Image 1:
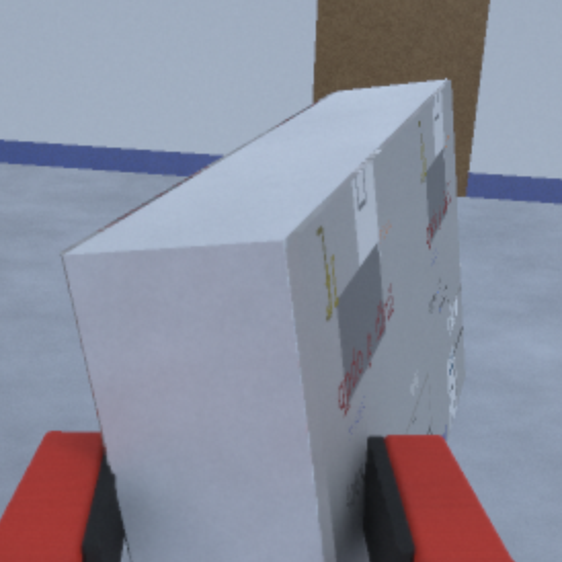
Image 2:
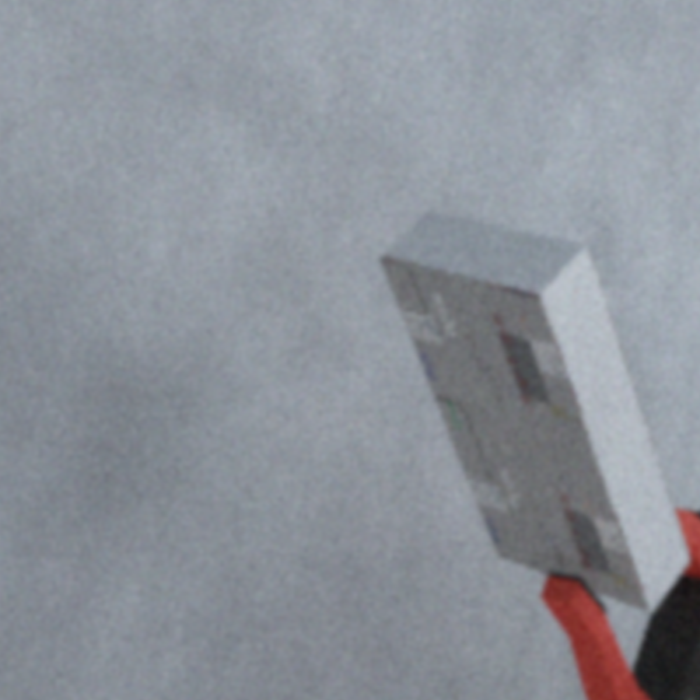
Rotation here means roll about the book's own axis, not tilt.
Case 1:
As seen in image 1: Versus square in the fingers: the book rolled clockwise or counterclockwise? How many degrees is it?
9 deg counterclockwise
